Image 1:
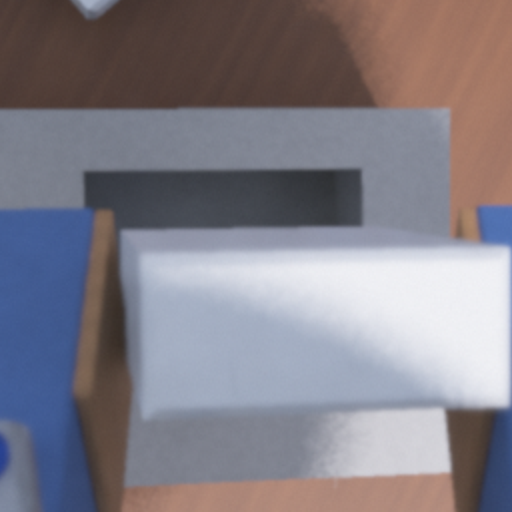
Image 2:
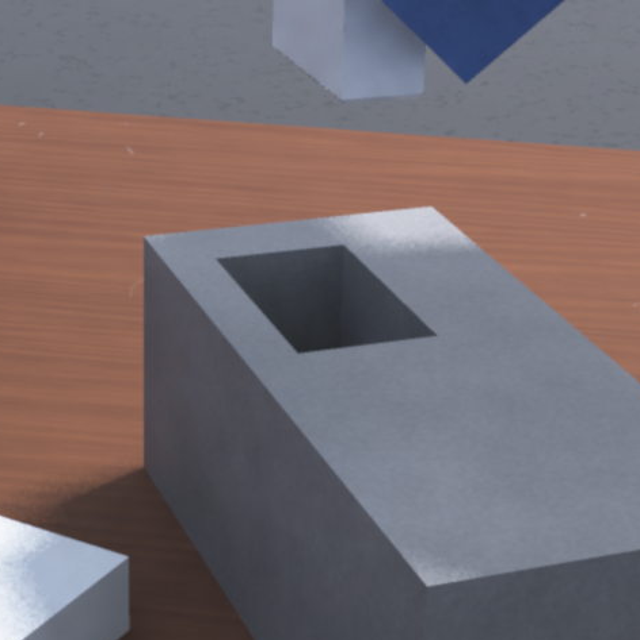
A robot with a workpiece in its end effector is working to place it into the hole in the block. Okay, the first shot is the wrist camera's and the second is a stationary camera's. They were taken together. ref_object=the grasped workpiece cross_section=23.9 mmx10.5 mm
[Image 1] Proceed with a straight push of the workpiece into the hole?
Yes. It's lined up and straight, so slide it straight in.
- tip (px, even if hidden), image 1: (251, 284)
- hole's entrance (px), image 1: (226, 249)
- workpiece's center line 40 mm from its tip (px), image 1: (329, 331)
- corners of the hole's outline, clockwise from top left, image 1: (83, 170), (362, 168), (363, 326), (86, 333)
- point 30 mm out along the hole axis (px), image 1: (258, 266)
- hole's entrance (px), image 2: (322, 295)
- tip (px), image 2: (345, 74)
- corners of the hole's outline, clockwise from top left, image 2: (215, 258), (343, 244), (437, 335), (297, 353)
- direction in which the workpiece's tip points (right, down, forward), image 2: [-0.04, 0.92, 0.40]
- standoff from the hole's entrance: 29.7 mm
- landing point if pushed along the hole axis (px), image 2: (336, 296)
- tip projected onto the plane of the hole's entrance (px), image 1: (220, 264)

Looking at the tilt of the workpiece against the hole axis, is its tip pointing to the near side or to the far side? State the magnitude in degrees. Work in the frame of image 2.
0°
